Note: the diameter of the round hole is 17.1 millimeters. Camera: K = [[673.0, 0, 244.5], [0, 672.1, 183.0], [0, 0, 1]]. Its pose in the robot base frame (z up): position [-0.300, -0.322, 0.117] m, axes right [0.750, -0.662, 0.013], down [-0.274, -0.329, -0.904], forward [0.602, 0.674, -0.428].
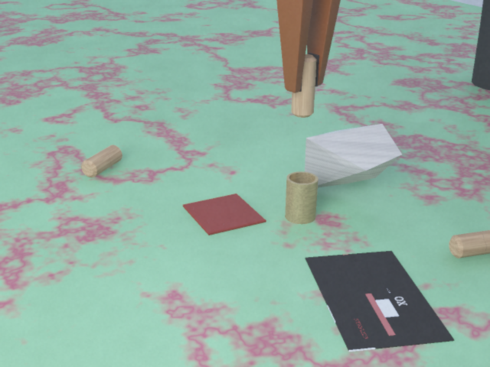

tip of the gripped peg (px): (302, 114)

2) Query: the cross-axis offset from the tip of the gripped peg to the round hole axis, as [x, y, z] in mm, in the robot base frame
[1.4, -1.5, 0.0]
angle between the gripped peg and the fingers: 1 degree

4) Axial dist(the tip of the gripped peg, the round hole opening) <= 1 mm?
no
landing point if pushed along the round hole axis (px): (299, 177)
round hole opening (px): (302, 178)

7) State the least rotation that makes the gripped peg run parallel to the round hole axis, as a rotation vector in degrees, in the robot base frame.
[1, 0, 0]
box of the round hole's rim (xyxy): [289, 172, 315, 183]
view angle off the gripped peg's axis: 71 degrees

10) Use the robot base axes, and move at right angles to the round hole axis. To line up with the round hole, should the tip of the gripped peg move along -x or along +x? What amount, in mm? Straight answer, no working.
+x, 1.4 mm
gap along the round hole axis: 42.9 mm

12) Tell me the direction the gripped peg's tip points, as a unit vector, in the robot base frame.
[0.00, -0.01, -1.00]
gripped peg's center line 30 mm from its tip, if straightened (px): (304, 67)
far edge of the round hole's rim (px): (302, 172)
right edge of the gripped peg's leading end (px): (310, 115)
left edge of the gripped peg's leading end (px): (294, 114)

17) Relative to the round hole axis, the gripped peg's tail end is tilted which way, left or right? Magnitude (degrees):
left, 1 degree
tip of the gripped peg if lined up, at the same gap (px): (305, 115)
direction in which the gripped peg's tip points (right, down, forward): [0.00, 0.91, 0.42]
